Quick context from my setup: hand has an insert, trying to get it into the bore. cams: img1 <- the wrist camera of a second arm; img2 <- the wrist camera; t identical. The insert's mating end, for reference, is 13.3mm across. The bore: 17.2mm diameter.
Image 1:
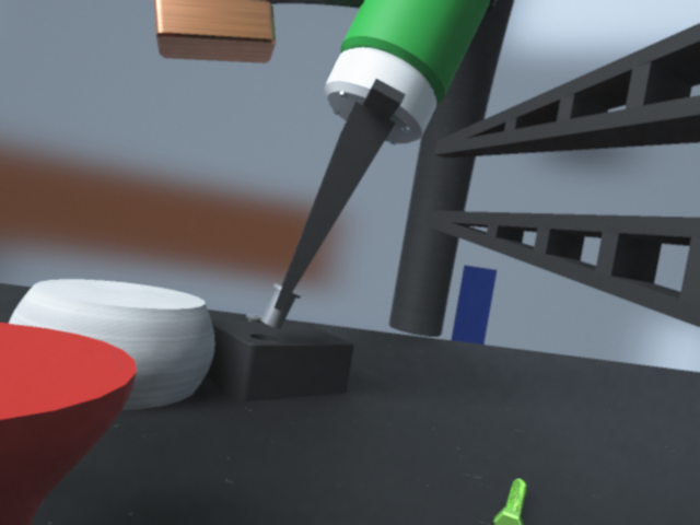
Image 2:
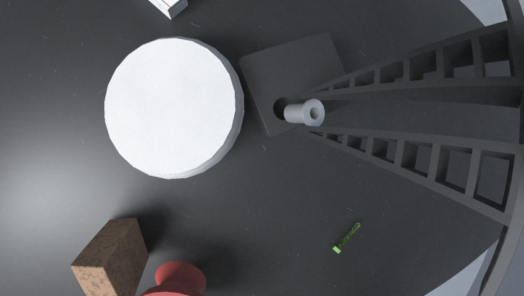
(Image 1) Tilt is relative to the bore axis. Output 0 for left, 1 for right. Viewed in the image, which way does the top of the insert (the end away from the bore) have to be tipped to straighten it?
0
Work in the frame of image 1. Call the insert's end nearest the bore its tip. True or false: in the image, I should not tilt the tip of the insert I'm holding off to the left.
True
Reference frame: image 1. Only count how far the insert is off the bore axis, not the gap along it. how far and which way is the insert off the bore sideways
3 mm right
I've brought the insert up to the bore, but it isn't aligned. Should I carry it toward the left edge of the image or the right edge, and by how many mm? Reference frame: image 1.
The left edge, 3 mm
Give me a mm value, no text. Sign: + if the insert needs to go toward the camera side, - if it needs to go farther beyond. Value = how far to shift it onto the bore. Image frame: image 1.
-3
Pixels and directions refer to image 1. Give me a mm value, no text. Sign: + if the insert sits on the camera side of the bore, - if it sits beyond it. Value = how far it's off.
3
